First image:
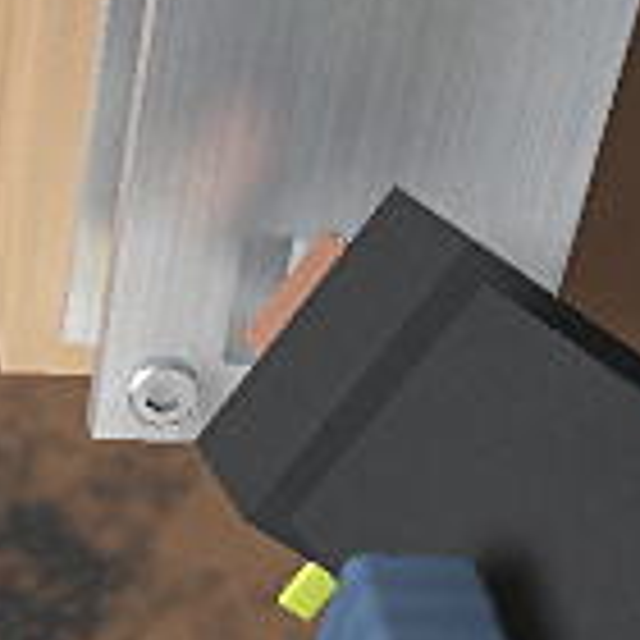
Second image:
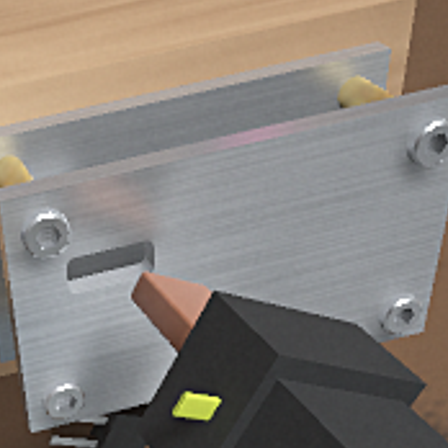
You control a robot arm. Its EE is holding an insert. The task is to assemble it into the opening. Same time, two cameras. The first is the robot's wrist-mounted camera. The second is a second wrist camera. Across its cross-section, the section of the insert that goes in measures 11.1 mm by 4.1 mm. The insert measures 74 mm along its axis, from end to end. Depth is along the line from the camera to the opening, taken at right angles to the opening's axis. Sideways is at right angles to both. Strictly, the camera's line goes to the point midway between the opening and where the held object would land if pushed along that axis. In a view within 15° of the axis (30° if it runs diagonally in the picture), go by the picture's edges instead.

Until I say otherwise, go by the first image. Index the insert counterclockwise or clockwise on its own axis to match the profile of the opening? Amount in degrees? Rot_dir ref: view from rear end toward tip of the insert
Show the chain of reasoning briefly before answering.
Across its tip, its midline runs from (261, 345) to (342, 241)
Matched to the opening, that would run from (291, 354) to (311, 232)
So it's rolled about 30° clockwise
Answer: Counterclockwise, 30°

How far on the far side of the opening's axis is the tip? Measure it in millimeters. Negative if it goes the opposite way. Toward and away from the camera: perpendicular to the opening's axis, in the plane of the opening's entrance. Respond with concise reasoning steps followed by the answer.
The first image: tip at (301, 294), opening at (264, 302)
The second image: tip at (167, 291), opening at (111, 267)
Let g be the gap along the axis, d the offset away from the first image's camera, and s the offset to the right in the first image
s ≈ 3.0 mm
In the first image it looks 0.9 mm out along the axis: 0.48 g + 0.88 d - 0.02 s = 0.9
In the second image it looks 4.3 mm across the axis (right is positive): -0.98 d + 0.19 s = 4.3
Solving: g = 9.0 mm, d = -3.8 mm
Answer: -3.8

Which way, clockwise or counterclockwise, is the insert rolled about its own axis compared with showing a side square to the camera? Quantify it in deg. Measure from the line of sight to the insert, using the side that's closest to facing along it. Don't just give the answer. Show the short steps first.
Across its tip, its midline runs from (261, 345) to (342, 241)
Square to the camera, that would run from (253, 338) to (350, 248)
So it's rolled about 10° counterclockwise
Answer: Counterclockwise, 10°

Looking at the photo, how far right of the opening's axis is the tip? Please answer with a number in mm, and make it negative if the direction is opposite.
3.0

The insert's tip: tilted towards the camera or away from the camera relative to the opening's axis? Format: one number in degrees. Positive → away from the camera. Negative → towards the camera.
3

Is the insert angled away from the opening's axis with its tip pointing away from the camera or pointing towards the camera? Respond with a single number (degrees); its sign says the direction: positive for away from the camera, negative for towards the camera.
3

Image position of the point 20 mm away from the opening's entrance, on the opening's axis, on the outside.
(326, 410)

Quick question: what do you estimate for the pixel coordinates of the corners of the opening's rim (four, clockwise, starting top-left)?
(244, 233), (309, 237), (282, 367), (220, 364)

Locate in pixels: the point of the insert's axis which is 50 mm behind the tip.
(605, 593)

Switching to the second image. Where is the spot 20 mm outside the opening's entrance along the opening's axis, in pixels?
(164, 344)

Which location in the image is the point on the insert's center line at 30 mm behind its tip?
(296, 429)

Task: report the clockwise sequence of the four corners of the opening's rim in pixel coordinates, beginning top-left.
(65, 259), (153, 238), (154, 274), (69, 295)

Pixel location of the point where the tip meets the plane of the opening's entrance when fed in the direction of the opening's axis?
(144, 259)

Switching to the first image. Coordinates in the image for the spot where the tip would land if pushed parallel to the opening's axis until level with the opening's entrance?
(274, 251)
